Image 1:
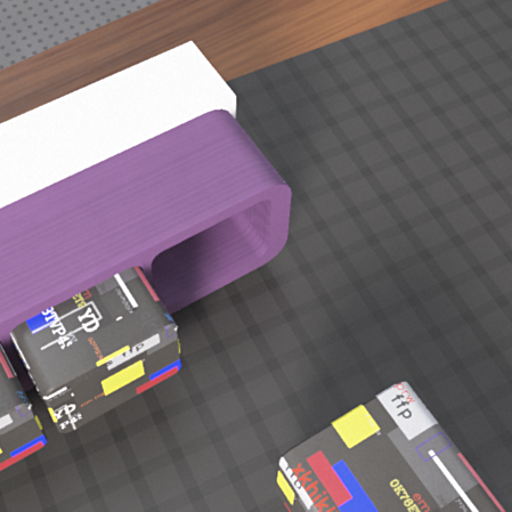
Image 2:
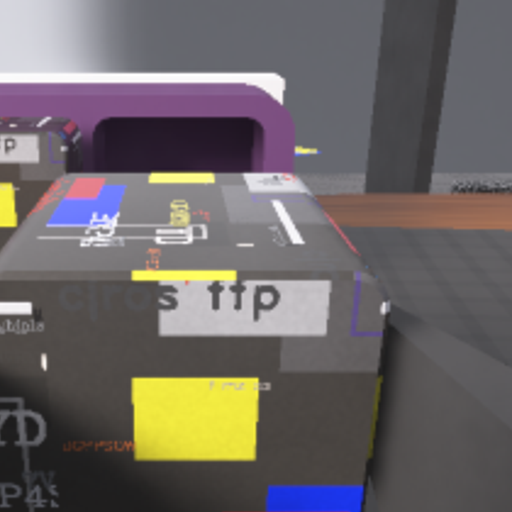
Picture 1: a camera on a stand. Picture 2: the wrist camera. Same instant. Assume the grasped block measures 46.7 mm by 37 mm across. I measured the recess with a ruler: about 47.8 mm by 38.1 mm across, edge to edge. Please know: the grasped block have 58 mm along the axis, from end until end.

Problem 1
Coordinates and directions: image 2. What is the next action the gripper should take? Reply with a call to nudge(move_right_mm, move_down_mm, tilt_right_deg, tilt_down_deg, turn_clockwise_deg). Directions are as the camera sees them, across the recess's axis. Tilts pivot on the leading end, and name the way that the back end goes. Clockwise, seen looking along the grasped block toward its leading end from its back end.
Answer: nudge(0.1, 0.0, 0, 0, 0)
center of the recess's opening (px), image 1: (213, 255)
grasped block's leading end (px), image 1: (339, 436)
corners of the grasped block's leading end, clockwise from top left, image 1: (281, 453), (405, 378), (389, 420), (276, 491)
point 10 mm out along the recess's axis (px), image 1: (227, 275)
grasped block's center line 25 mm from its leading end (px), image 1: (387, 504)
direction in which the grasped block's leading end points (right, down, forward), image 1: [-0.52, -0.70, 0.48]
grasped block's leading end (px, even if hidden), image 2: (178, 271)
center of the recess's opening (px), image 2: (178, 187)
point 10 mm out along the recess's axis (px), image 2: (178, 194)
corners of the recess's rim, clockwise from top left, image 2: (91, 117), (266, 117), (259, 252), (98, 252)
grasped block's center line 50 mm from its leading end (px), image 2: (178, 393)
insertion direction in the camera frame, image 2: [0.00, -0.42, 0.91]
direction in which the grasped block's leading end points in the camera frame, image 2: [0.00, -0.42, 0.91]
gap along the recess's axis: 78 mm
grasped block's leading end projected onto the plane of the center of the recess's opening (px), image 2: (178, 187)
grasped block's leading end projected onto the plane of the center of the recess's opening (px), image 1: (213, 255)
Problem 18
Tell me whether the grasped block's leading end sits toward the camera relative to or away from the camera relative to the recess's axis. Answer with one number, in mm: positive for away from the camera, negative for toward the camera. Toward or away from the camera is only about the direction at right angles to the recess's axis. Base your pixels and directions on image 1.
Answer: 0
